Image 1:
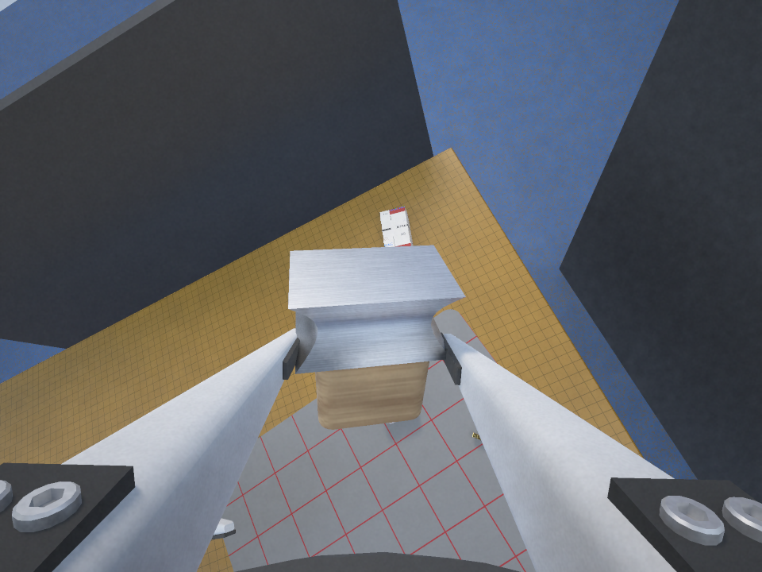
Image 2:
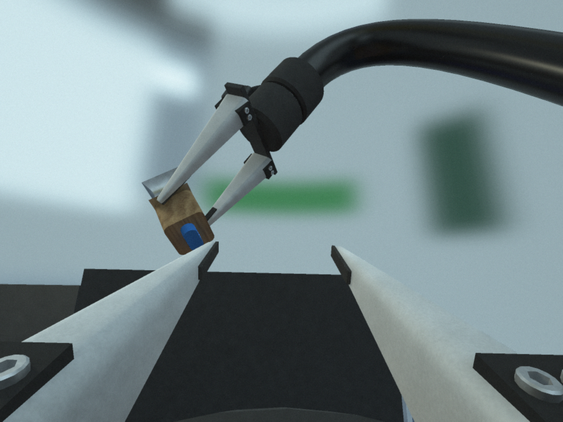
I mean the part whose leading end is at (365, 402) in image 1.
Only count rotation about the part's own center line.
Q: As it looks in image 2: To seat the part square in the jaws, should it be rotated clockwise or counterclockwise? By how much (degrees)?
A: 10° counterclockwise
